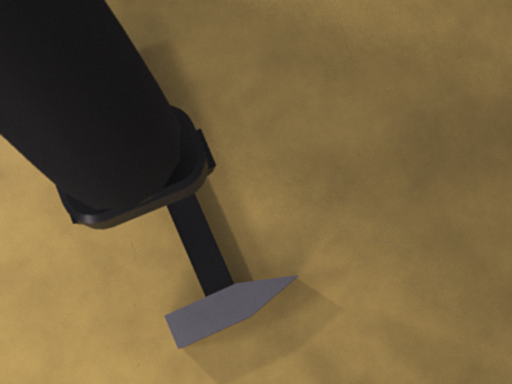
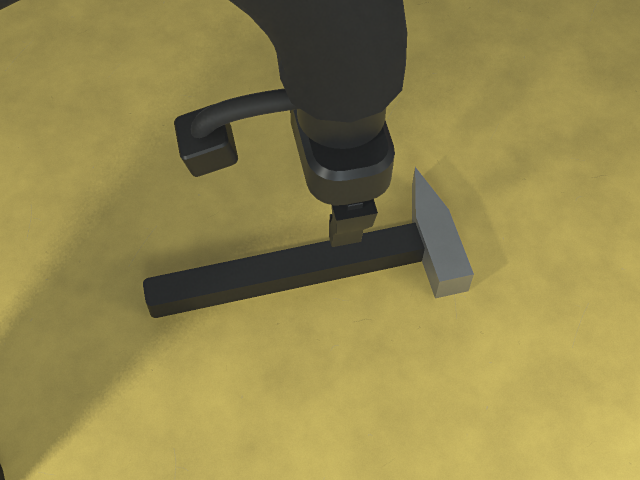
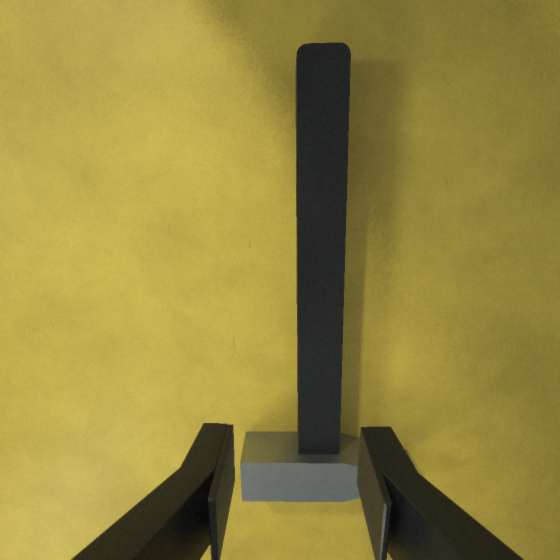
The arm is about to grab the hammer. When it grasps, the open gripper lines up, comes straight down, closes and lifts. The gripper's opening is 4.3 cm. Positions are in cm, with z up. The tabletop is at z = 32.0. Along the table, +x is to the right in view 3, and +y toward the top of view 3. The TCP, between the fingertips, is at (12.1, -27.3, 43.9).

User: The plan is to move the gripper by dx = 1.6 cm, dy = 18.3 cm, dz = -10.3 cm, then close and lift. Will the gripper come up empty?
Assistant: Yes

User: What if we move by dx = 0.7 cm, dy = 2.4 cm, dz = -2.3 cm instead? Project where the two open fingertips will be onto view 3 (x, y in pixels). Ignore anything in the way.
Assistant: (259, 359) and (368, 361)

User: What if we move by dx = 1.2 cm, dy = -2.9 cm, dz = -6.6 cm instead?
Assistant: (276, 411) and (353, 413)
